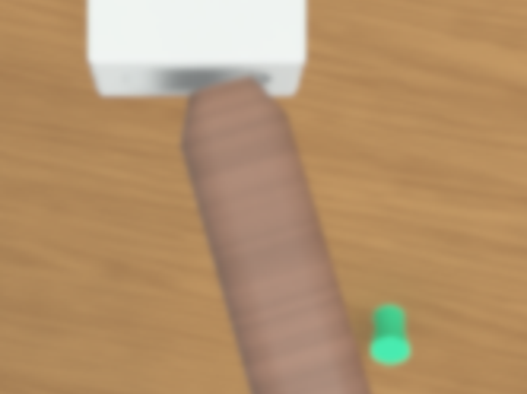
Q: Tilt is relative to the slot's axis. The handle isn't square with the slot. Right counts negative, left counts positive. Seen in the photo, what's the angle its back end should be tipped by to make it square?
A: 16°

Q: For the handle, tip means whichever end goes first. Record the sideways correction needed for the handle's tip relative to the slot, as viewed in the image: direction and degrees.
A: Right, 16°

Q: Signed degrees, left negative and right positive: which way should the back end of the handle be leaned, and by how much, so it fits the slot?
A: -16°

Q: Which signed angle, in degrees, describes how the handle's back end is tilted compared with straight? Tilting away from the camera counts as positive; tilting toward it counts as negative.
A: +6°

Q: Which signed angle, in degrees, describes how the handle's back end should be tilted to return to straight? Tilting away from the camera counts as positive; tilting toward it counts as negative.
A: -6°

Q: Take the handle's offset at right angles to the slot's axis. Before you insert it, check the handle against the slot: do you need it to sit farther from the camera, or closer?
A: Farther

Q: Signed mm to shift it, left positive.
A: 2.2 mm
